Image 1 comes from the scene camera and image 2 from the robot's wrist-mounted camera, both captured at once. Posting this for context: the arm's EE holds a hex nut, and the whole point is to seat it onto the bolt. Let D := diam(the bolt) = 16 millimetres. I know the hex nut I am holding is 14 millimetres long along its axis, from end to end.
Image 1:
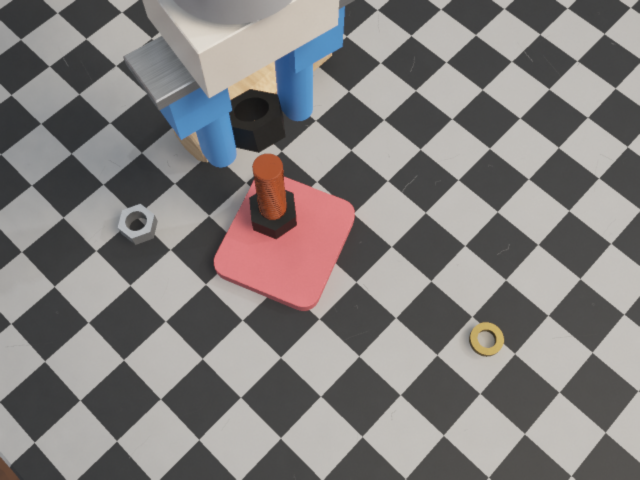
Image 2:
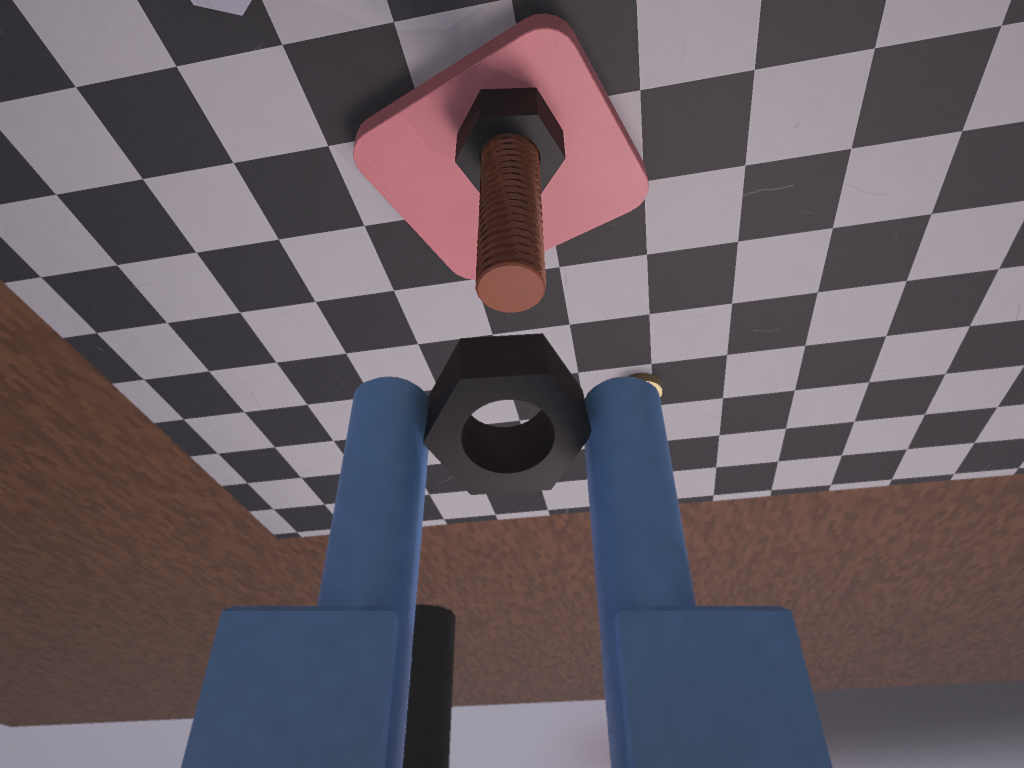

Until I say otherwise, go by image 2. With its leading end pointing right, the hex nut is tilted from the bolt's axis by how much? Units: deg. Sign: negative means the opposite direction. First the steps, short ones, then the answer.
Leading end at (504, 393)
10 mm back along its center line: (507, 425)
If it were straight, that would be at (504, 437)
The difference has a component of 2.7 px right
At about 5.57 px/mm, that's 2.7 / 5.57 = 0.5 mm
Its back end leans asin(0.5 / 10) = 3° that way, so its leading end points left
Answer: -3

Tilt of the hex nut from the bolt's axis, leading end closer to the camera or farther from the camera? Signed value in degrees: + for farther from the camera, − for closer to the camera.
18

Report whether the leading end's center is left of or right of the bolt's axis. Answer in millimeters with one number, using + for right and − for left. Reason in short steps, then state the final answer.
Leading end at (504, 393), bolt at (510, 289)
Gap along the axis ≈ 30.8 mm
Pushed straight on, it lands at (504, 279)
Its miss has a component of 5.8 px left
Scale that way ≈ 4.54 px/mm
Offset = 5.8 / 4.54 = 1.3 mm
Answer: -1.3

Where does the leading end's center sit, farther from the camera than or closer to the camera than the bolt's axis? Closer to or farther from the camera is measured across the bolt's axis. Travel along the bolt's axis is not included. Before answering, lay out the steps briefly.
Image 2: leading end at (504, 393), bolt at (510, 289)
Image 1: leading end at (257, 131), bolt at (267, 166)
Let g be the gap along the axis, d the offset away from image 2's camera, and s the offset to the right in image 2
s ≈ -1.3 mm
In image 2 it looks 19.5 mm out along the axis: 0.7 g + 0.71 d = 19.5
In image 1 it looks 16.5 mm out along the axis: 0.47 g - 0.78 d + 0.4 s = 16.5
Solving: g = 31.0 mm, d = -3.1 mm
Answer: Closer
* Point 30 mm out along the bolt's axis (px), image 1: (263, 135)
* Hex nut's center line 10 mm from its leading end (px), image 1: (253, 115)
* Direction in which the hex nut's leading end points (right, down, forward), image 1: [0.14, 0.62, 0.77]
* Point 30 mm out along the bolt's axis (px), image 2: (511, 399)
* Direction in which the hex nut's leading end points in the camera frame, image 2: [-0.05, -0.55, 0.83]
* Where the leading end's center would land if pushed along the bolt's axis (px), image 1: (261, 163)

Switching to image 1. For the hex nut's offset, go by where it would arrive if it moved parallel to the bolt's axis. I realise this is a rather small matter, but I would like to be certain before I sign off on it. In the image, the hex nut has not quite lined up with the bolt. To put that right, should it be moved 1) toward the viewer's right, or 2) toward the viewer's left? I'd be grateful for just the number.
1

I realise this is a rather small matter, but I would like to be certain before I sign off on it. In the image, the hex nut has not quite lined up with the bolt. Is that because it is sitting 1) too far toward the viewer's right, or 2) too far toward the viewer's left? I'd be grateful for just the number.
2
